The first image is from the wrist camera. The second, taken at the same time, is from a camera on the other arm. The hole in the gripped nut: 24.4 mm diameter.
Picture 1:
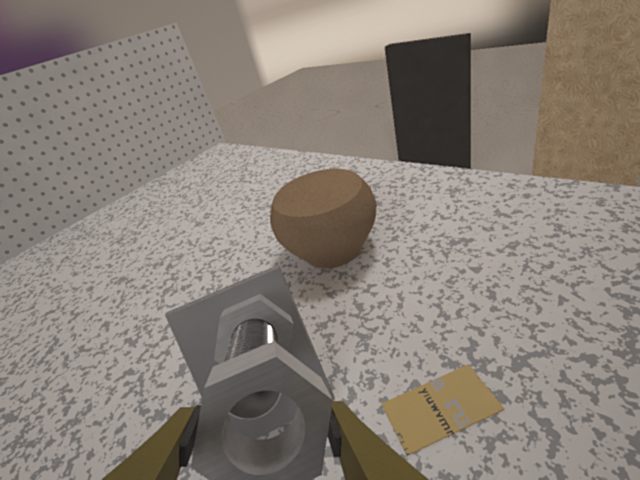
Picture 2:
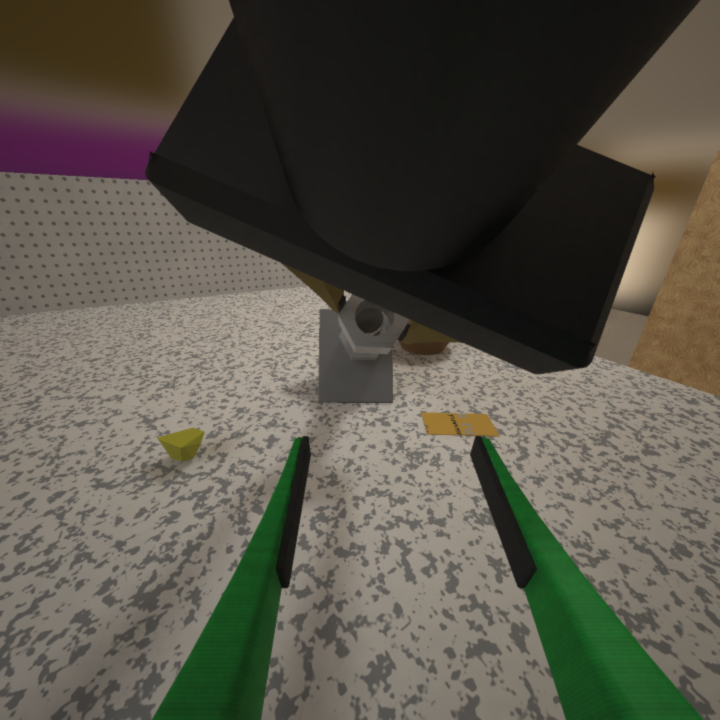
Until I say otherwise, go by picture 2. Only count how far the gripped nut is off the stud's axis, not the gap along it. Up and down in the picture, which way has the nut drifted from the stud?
Down
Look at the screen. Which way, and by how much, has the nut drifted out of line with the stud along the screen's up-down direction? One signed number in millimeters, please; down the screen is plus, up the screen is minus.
+6.0 mm
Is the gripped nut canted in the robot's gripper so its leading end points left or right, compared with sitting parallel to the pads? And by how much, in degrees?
1° left
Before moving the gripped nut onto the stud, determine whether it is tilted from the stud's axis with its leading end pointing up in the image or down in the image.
down
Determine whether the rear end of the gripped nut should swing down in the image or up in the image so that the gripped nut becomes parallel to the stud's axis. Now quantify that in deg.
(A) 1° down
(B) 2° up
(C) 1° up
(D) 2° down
D
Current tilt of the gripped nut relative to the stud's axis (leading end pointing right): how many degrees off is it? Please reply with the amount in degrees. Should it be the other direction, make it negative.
-2
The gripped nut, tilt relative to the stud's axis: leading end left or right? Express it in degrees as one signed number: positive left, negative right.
+2
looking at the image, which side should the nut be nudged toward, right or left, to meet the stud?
left
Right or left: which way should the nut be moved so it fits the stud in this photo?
left
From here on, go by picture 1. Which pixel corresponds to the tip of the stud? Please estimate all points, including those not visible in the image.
[250, 388]
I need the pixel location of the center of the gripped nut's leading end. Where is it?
[263, 404]
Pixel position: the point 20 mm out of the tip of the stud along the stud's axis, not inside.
[247, 415]
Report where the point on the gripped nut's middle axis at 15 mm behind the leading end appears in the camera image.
[264, 423]
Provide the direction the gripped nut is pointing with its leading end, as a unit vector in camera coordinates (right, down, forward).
[-0.17, 0.05, 0.98]
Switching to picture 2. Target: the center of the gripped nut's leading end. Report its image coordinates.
[371, 325]
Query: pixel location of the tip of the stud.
[367, 318]
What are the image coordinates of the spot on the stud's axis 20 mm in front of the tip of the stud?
[369, 309]
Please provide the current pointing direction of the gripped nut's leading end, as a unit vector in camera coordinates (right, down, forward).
[-0.05, 0.15, 0.99]
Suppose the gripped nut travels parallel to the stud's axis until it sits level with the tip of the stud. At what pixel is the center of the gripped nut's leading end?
[371, 326]
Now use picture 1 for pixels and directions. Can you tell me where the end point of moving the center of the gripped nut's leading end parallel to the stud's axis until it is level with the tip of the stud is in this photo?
[263, 399]
